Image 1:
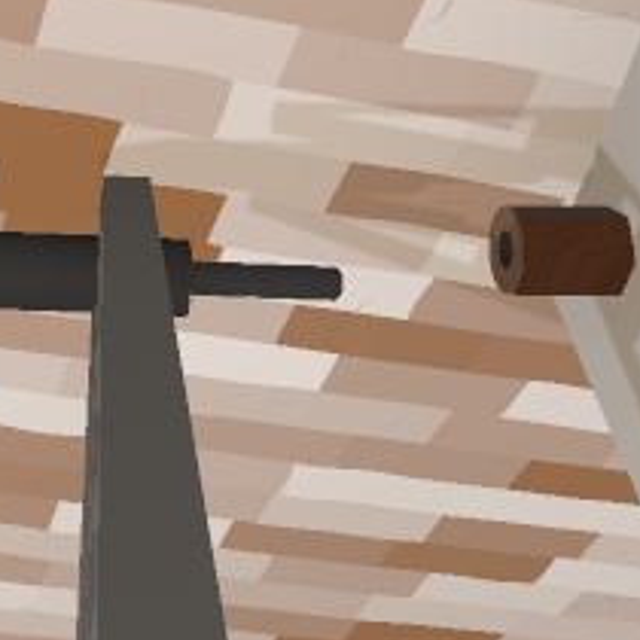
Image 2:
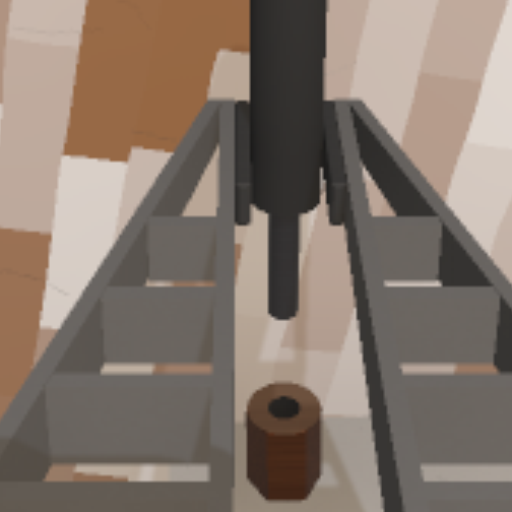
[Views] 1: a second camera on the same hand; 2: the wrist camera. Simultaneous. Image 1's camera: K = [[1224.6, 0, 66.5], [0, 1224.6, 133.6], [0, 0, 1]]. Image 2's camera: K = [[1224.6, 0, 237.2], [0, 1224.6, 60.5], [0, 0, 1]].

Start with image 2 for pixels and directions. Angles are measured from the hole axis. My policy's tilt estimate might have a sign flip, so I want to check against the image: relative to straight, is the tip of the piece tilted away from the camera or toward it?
The tip is tilted toward the camera.

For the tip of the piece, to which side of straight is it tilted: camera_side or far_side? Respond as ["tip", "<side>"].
["tip", "camera_side"]

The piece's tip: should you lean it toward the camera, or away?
away

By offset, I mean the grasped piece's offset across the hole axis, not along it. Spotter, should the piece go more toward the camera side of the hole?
No

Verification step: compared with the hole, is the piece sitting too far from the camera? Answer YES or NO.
NO
